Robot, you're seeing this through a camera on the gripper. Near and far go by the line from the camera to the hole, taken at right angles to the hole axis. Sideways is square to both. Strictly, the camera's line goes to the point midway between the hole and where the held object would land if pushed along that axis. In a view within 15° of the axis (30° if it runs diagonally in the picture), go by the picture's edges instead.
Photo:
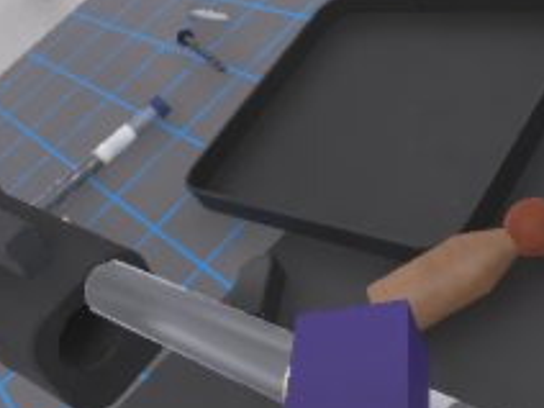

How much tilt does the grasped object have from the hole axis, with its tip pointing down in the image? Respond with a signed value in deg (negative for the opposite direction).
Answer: 1

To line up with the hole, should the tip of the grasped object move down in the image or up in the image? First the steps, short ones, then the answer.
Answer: Tip at (106, 286), hole at (93, 335)
Gap along the axis ≈ 5.2 mm
Pushed straight in, it lands at (89, 277)
Its miss has a component of 49.6 px up in the image
Scale that way ≈ 5.29 px/mm
Offset = 49.6 / 5.29 = 9.4 mm
Answer: Down

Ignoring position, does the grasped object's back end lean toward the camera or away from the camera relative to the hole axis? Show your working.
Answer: If it were straight, the grasped object would be seen about 44° from end-on
It's seen about 40° from end-on
Its back end leans 44 - 40 = 4° toward the camera, so its tip points away from the camera
Answer: Toward

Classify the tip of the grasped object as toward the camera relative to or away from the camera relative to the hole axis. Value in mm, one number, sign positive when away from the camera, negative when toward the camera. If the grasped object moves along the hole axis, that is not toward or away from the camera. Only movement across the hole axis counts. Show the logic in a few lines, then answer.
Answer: Tip at (106, 286), hole at (93, 335)
Gap along the axis ≈ 5.2 mm
Pushed straight in, it lands at (89, 277)
Its miss has a component of 33.7 px toward the camera
Scale that way ≈ 3.8 px/mm
Offset = 33.7 / 3.8 = 8.9 mm
Answer: -8.9

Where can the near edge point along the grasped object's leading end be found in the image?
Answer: (89, 276)

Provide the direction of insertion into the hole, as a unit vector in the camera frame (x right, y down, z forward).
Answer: [-0.82, -0.28, 0.49]

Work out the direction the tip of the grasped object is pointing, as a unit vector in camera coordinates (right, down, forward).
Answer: [-0.81, -0.23, 0.55]

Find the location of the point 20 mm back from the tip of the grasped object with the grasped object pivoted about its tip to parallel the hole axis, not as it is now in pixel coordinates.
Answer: (179, 322)
